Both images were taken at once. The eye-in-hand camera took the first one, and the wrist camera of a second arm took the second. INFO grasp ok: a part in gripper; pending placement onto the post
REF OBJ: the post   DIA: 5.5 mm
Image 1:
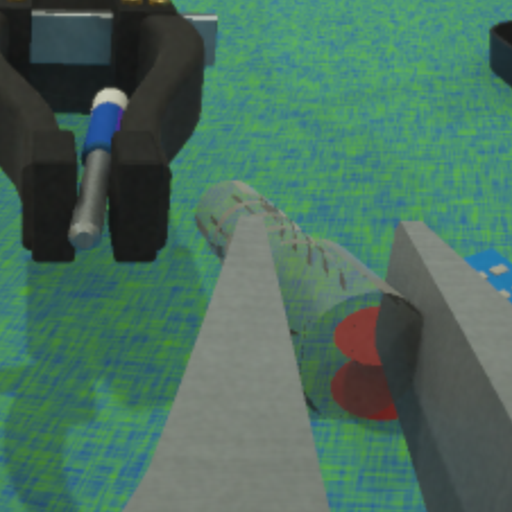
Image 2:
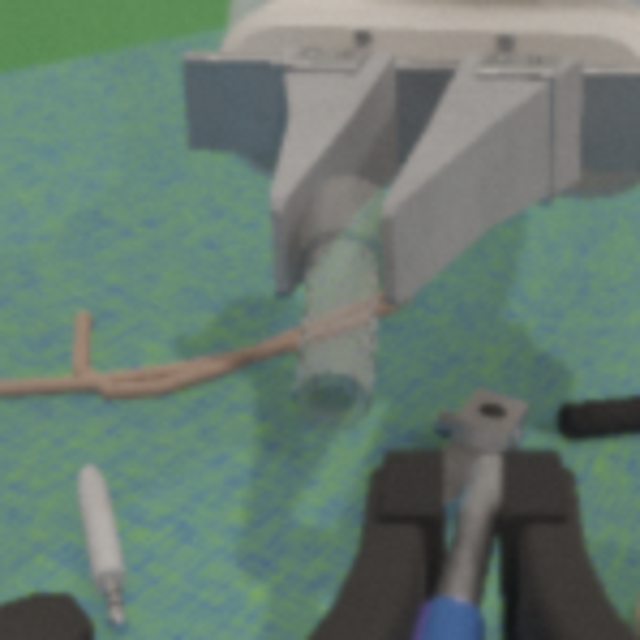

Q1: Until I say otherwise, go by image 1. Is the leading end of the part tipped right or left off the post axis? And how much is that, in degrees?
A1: 11 degrees left

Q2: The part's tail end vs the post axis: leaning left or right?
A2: Right

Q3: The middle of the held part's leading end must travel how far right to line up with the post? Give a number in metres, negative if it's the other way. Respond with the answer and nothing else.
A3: -0.0232

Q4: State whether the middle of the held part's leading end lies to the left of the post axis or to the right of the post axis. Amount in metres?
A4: 0.0232 m right

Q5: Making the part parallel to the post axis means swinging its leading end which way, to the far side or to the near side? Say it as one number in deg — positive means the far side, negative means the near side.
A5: -10

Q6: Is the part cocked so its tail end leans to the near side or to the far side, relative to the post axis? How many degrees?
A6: 10 degrees to the near side

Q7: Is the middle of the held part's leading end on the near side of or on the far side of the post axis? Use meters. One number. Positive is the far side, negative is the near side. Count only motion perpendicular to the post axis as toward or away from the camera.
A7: -0.0069

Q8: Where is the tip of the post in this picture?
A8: [84, 239]

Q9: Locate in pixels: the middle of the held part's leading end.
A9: [228, 212]

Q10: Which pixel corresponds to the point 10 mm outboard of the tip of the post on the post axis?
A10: [78, 270]

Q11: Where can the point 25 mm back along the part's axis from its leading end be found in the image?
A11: [277, 266]

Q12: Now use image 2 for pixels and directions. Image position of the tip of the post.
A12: [492, 467]

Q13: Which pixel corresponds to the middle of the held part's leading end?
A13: [332, 402]

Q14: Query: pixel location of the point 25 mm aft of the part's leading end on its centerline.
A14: [340, 303]

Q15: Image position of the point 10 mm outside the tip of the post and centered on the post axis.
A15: [501, 431]

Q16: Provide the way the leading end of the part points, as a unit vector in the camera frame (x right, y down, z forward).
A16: [0.05, 0.46, -0.89]

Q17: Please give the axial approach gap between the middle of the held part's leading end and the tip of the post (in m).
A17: 0.0015

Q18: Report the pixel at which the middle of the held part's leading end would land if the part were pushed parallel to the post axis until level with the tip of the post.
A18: [329, 407]

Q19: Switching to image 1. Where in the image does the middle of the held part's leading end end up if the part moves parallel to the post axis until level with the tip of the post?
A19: [227, 208]

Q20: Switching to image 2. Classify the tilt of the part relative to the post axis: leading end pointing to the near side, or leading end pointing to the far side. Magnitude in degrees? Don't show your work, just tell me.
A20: 6 degrees to the far side
